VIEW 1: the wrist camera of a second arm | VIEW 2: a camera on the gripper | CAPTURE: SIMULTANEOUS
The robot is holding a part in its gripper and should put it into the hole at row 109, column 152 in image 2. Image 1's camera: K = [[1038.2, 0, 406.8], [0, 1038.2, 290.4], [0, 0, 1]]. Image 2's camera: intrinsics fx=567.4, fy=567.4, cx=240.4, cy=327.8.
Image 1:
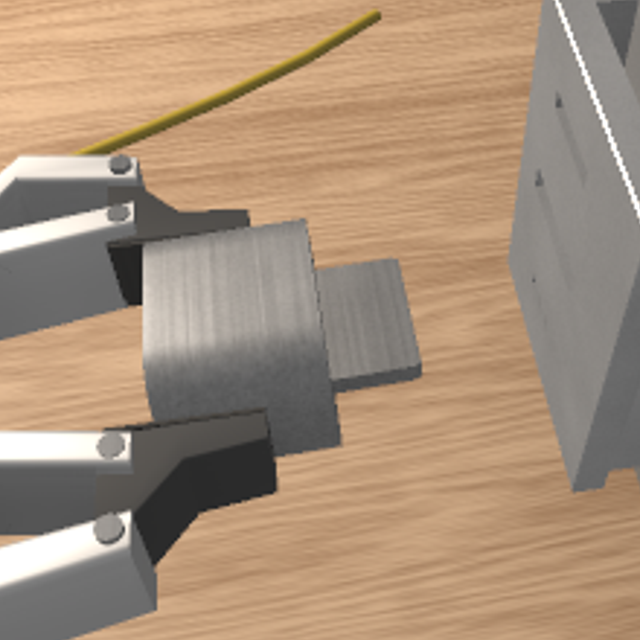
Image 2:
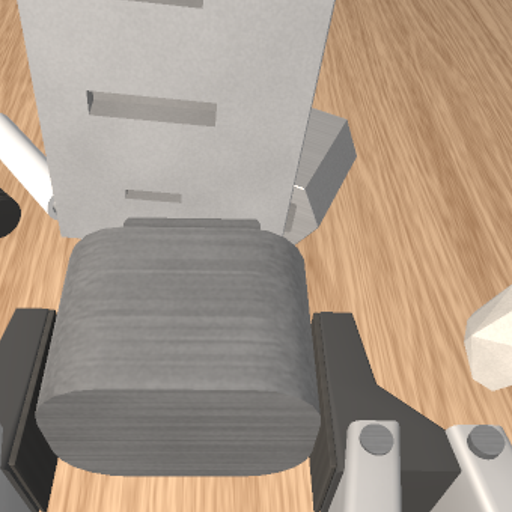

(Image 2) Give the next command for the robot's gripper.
Tilt the part's tail end 3° toward the camera, pivoting on its tip. Twist it 4° clockwise, as seen from its tail end. Move the part 11 mm left and 6 mm toward the camera. Then slide it straight in.
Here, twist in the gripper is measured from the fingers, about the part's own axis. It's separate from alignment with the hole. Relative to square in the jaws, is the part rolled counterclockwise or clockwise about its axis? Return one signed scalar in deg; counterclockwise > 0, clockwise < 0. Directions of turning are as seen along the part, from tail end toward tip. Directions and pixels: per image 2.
0
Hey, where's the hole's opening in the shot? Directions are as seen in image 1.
[553, 230]
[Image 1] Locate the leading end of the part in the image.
[410, 315]
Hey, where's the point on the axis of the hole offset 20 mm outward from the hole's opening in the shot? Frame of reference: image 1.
[453, 242]
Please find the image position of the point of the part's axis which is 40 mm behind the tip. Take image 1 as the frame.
[201, 350]
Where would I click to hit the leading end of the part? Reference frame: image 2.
[193, 225]
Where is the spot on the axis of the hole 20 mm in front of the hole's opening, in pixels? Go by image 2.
[143, 162]
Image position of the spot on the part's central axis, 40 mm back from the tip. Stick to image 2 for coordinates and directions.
[184, 398]
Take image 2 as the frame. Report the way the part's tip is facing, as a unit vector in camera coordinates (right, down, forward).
[-0.01, -0.81, 0.58]
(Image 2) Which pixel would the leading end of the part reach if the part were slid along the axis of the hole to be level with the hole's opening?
[198, 140]
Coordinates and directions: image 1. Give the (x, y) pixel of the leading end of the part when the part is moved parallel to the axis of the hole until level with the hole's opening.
[563, 295]
